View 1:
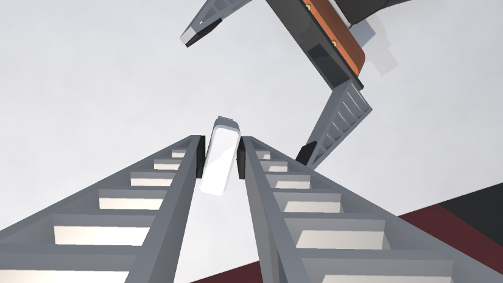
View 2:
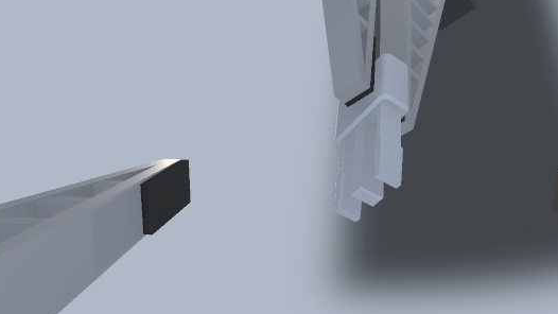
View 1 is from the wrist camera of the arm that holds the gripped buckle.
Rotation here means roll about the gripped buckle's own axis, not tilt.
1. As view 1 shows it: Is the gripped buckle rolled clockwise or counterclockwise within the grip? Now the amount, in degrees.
clockwise, 13.5 degrees

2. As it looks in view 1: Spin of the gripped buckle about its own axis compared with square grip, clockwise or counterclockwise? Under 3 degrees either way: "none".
clockwise

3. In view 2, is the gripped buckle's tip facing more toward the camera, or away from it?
toward

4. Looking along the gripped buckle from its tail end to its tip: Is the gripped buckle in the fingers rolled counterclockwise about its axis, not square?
no

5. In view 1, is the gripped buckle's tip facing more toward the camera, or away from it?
away
